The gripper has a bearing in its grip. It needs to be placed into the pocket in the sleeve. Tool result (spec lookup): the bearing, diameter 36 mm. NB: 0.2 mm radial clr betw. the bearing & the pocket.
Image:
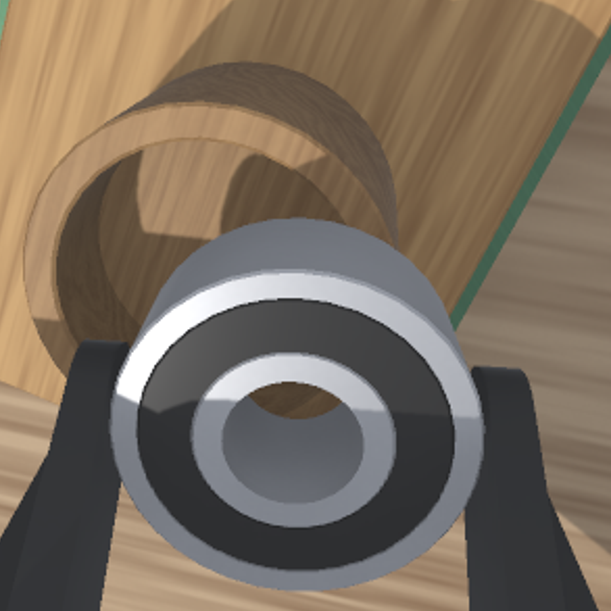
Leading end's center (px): (296, 367)
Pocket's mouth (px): (203, 295)
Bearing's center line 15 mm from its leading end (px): (292, 440)
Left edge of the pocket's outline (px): (57, 245)
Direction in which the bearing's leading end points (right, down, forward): [0.10, -0.34, 0.94]
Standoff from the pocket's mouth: 1.6 mm
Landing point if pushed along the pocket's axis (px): (297, 360)
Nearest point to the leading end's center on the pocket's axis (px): (200, 301)

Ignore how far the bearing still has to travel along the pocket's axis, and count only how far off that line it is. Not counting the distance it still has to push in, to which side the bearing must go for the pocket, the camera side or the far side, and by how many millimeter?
To the camera side, 4.0 mm.

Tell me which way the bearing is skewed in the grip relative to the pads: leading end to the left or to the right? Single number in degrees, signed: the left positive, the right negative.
0

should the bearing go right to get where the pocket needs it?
no

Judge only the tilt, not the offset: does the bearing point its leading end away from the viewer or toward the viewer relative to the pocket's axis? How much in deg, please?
Away, 3 deg

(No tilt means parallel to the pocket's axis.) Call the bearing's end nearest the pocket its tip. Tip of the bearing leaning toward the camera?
No
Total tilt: 5 deg
